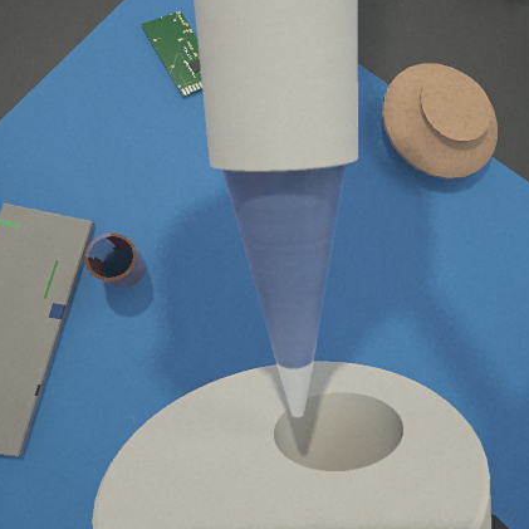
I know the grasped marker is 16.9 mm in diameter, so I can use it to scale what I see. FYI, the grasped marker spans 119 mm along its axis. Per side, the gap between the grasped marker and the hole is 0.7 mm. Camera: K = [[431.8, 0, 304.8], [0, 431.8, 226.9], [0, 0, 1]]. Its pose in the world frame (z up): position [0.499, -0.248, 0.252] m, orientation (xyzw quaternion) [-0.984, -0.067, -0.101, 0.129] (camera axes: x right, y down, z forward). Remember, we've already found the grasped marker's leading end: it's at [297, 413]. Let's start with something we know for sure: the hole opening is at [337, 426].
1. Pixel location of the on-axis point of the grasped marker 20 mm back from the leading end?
[290, 276]
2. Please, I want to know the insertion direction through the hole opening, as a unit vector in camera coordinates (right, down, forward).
[0.09, 0.99, 0.14]
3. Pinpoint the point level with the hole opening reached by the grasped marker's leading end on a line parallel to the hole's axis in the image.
[300, 437]
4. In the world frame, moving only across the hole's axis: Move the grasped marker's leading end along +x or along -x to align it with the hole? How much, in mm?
5.4 mm +x
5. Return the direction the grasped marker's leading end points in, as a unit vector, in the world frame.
[0.24, -0.85, -0.47]
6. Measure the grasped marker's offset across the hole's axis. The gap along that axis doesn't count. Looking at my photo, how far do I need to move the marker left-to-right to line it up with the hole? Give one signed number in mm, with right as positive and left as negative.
+5.4 mm
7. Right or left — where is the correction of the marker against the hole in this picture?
Right
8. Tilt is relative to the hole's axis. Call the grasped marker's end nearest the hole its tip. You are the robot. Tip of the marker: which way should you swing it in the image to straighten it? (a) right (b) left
a
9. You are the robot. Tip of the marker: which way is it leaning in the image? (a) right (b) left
b
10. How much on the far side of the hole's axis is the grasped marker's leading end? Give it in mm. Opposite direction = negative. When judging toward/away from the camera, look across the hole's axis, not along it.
-1.7
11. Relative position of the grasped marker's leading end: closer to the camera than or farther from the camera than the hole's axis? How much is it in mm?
1.7 mm closer
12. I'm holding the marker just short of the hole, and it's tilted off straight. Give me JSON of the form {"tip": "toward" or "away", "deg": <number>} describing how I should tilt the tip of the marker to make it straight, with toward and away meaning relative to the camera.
{"tip": "toward", "deg": 7}
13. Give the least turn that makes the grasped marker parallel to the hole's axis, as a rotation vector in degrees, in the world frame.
[-7, -2, 1]
